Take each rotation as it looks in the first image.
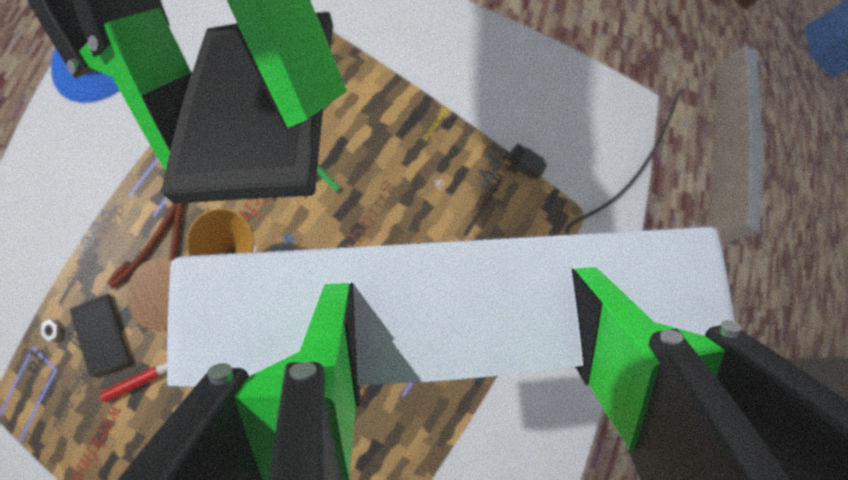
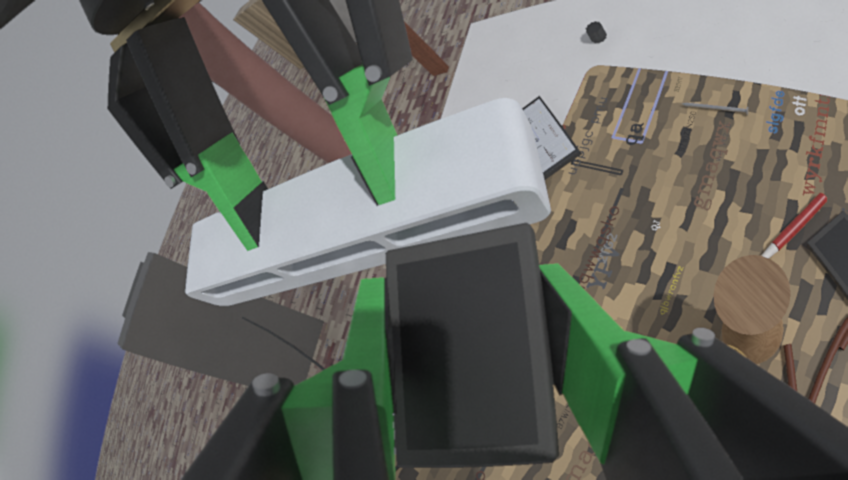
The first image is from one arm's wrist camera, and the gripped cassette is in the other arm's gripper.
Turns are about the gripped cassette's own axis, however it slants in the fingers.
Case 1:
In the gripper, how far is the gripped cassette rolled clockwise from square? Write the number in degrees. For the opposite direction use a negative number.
25
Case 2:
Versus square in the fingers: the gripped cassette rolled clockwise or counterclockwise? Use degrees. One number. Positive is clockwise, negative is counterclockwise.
25
